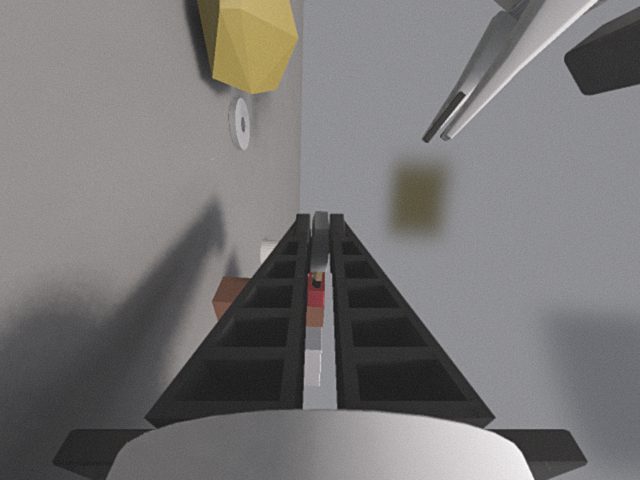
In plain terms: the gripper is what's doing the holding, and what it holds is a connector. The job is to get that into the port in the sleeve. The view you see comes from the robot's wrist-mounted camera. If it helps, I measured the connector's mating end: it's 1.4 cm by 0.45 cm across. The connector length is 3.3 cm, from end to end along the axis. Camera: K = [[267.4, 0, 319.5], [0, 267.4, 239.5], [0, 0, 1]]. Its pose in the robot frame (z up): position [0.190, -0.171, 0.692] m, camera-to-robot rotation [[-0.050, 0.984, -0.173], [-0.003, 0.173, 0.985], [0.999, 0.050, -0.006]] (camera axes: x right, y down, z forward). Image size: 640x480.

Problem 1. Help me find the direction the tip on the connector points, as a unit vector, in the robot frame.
[0.65, 0.76, -0.03]
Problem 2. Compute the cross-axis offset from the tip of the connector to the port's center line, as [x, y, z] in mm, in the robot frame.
[-4.8, 4.4, -0.3]
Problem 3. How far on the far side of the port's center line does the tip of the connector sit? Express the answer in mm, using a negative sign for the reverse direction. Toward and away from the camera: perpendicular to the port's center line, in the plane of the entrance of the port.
-6.5
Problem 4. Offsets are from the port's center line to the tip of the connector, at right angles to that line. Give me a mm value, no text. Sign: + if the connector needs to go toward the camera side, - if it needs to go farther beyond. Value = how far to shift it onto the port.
-6.5
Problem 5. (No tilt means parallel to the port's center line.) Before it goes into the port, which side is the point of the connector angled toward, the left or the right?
It's angled toward the left.
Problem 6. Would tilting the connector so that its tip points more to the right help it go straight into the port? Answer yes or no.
yes
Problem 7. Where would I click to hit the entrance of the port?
[316, 278]
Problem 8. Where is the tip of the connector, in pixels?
[317, 271]
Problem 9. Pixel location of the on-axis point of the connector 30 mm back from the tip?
[321, 224]
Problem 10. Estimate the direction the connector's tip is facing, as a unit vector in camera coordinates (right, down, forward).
[-0.07, 0.77, 0.63]
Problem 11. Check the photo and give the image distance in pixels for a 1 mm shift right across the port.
1.8
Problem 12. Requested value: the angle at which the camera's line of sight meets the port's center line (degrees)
45°
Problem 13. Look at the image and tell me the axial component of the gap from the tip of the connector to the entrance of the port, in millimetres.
11.9 mm
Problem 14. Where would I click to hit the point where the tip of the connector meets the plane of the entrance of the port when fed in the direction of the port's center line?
[316, 286]
